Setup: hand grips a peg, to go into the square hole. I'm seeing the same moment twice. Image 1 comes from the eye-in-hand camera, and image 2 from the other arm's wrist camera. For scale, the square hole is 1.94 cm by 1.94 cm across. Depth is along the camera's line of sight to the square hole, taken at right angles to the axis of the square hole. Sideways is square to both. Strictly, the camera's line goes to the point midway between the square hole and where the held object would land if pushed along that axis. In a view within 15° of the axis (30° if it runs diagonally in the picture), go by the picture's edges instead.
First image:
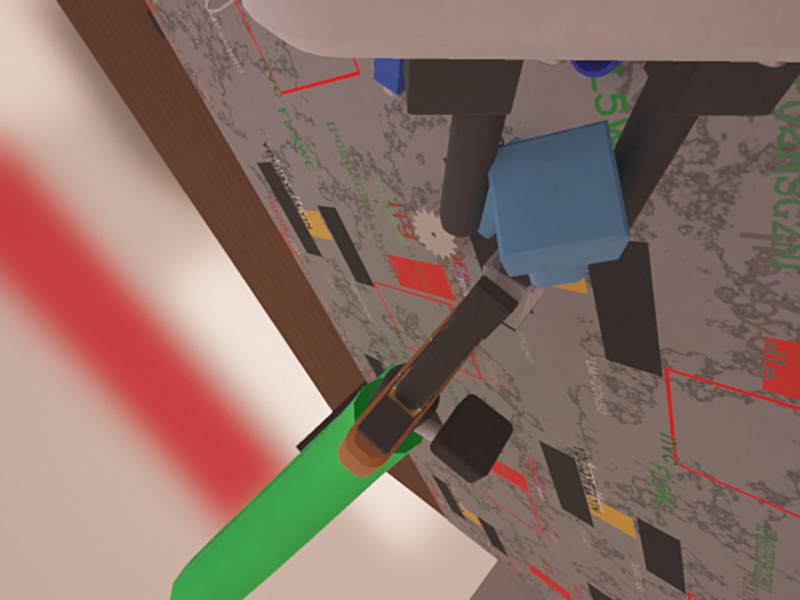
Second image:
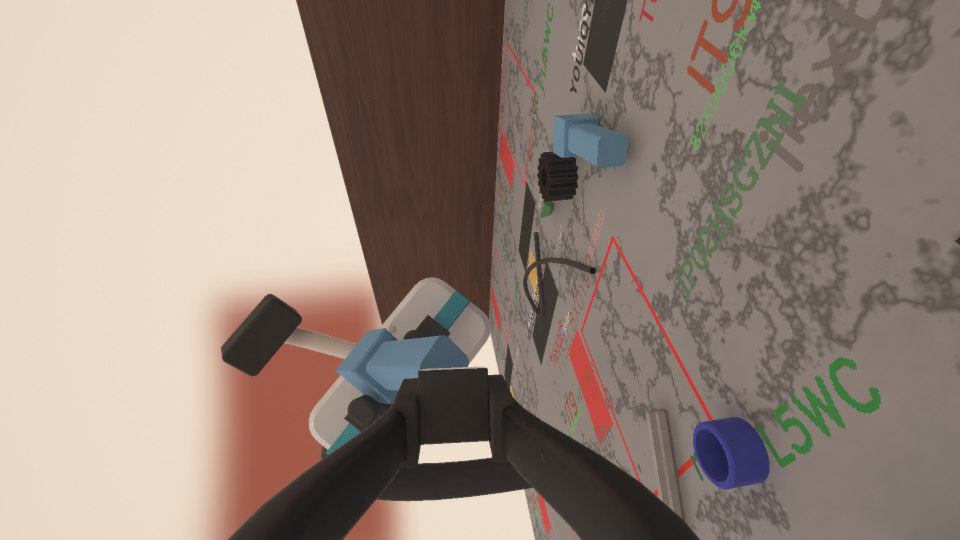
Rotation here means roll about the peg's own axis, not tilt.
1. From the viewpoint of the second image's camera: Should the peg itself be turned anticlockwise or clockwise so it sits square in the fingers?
anticlockwise
